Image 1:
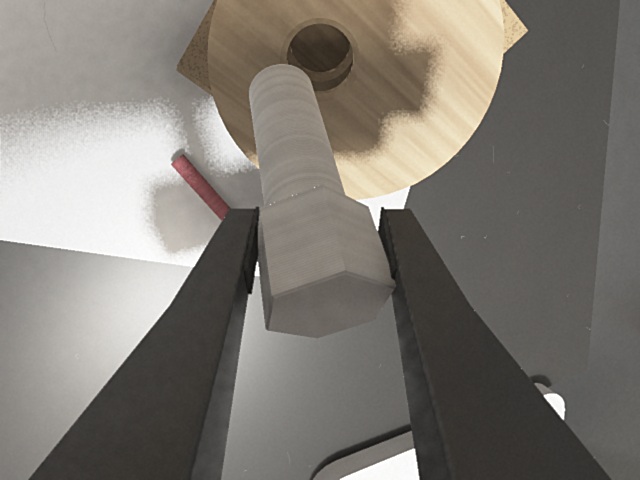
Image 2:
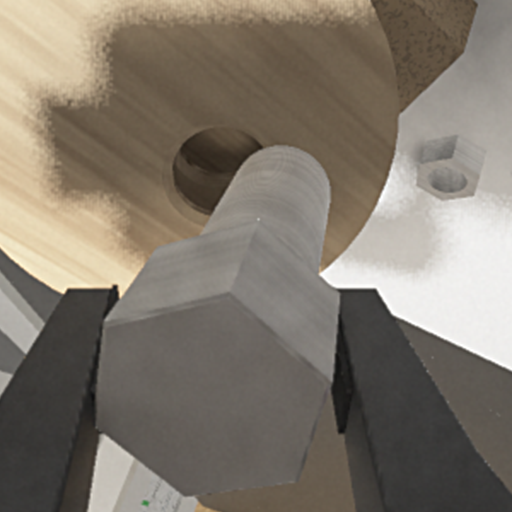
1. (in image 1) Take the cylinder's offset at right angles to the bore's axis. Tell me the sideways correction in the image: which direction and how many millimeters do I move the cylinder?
Right, 11.2 mm
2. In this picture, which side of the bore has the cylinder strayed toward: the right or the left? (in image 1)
It has strayed toward the left.
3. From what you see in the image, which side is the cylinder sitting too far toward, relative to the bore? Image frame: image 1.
The left
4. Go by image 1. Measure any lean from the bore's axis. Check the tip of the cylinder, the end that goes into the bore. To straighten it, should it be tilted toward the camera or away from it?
Away from it
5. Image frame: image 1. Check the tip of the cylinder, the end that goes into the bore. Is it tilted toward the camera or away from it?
Toward the camera
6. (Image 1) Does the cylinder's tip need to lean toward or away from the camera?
It needs to lean away from the camera.
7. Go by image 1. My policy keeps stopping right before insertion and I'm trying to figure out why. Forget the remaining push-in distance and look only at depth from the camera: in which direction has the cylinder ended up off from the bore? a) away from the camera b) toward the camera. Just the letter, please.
a
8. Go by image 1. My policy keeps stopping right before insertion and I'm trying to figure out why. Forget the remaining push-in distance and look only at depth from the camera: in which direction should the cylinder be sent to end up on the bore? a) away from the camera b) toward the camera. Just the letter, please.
b
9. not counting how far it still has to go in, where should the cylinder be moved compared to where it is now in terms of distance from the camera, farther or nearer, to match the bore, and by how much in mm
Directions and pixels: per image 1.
nearer, 6.0 mm
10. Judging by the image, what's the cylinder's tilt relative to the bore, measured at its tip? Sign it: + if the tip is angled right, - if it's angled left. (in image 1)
-12°
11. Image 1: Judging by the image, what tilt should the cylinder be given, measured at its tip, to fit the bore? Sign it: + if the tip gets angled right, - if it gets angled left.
12°
